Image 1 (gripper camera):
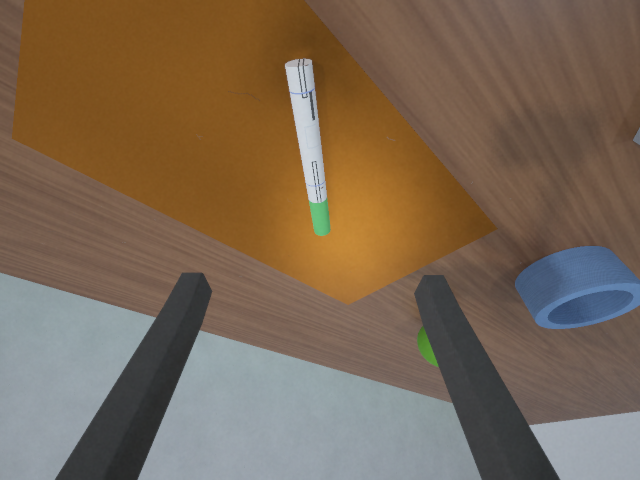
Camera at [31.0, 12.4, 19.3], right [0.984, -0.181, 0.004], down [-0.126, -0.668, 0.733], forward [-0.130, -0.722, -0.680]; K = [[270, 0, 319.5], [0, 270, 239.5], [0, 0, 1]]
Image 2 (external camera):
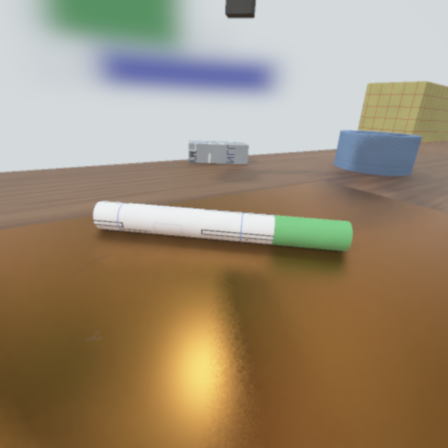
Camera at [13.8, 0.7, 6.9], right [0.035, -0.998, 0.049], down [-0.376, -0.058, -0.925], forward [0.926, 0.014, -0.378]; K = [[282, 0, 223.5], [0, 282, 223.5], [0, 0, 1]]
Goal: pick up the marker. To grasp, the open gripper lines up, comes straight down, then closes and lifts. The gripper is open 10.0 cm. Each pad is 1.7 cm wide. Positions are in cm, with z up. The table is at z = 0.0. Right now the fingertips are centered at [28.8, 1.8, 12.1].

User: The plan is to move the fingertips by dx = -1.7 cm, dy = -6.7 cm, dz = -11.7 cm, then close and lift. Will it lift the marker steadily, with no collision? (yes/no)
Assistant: yes
